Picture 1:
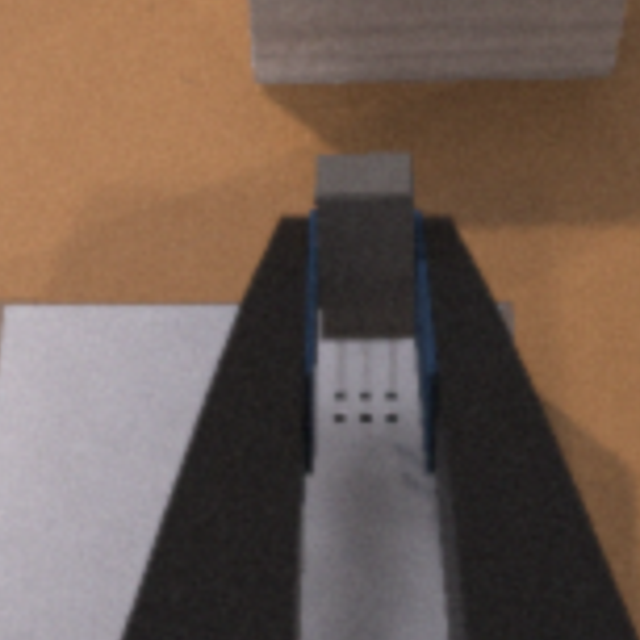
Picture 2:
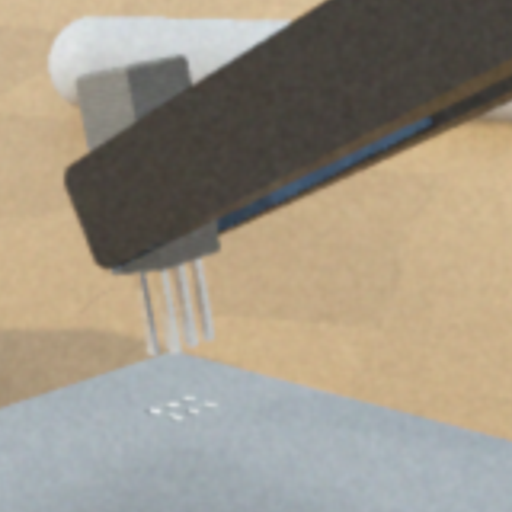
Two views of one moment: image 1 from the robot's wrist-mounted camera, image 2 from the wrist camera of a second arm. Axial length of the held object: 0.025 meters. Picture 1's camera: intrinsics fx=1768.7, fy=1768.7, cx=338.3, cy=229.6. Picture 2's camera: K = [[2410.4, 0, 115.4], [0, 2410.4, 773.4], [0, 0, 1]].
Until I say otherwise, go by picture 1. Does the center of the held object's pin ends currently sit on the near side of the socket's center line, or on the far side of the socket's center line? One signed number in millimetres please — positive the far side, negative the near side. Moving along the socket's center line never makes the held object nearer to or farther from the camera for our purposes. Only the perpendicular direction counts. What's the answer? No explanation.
0

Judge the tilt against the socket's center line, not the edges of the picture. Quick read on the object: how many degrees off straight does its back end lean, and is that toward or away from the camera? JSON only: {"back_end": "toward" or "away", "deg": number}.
{"back_end": "away", "deg": 15}

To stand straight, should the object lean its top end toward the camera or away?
toward
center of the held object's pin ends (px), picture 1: (367, 376)
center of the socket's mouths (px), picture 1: (365, 405)
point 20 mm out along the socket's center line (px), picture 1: (368, 300)
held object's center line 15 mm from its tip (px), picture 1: (365, 261)
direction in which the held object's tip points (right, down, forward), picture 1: [0.02, 0.76, 0.65]
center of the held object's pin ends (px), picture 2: (182, 347)
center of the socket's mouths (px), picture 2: (179, 408)
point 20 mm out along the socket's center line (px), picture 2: (188, 192)
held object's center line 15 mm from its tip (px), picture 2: (152, 182)
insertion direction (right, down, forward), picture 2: [-0.03, 0.89, 0.45]
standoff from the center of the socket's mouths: 6 mm
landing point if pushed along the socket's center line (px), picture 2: (179, 408)
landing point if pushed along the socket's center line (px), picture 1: (366, 405)
